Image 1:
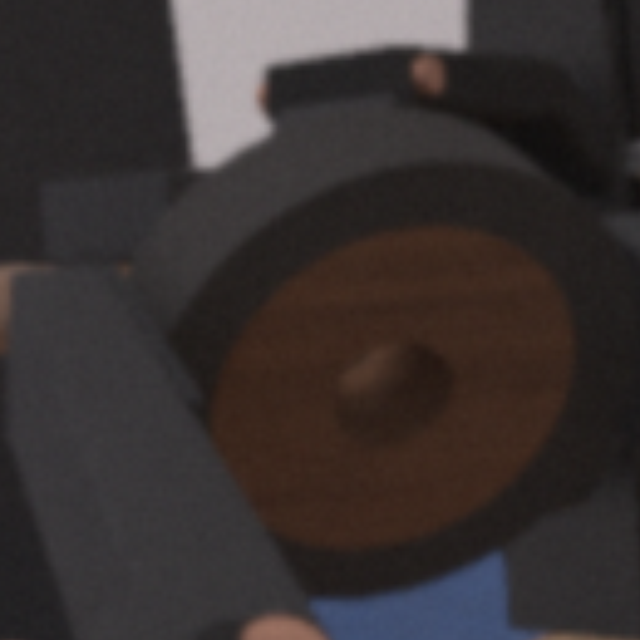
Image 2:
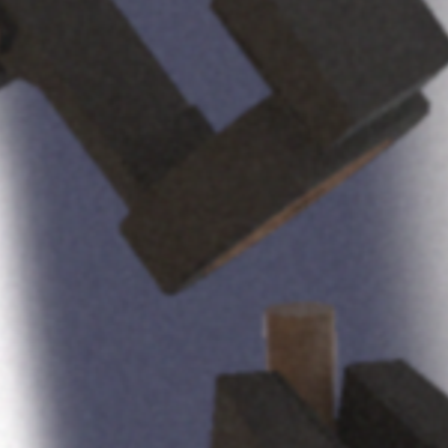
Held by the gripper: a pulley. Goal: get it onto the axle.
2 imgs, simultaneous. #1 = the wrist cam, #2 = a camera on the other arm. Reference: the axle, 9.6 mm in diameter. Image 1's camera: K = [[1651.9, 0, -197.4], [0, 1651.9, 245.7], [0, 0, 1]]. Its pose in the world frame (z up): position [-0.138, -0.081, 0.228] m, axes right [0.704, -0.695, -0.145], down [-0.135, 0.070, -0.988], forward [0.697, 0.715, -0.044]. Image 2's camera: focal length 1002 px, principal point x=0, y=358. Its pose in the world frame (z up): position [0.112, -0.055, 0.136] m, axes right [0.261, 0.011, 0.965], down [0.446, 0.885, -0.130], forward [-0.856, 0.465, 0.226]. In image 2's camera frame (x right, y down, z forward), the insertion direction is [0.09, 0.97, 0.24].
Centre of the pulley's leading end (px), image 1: x=334, y=325
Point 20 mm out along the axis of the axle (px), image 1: x=377, y=317
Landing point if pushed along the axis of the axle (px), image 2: x=296, y=311
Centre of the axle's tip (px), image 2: x=299, y=308
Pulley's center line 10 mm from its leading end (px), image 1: x=383, y=384
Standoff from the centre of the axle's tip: 0.0142 m

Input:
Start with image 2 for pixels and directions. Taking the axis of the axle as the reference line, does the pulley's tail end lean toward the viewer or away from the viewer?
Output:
Away
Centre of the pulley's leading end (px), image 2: x=295, y=209

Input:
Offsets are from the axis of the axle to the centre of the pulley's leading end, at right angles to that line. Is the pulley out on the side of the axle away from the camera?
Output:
No
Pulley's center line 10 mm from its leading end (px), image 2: x=252, y=150
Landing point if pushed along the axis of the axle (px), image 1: x=219, y=322
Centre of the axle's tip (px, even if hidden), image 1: x=210, y=313
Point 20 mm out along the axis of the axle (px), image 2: x=297, y=165

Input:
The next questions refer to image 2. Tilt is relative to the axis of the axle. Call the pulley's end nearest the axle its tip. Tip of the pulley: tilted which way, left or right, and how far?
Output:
34° to the right

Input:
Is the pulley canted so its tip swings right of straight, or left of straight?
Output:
Right

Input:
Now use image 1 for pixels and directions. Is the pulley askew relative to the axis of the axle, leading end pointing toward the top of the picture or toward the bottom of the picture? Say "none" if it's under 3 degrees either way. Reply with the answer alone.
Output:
Up
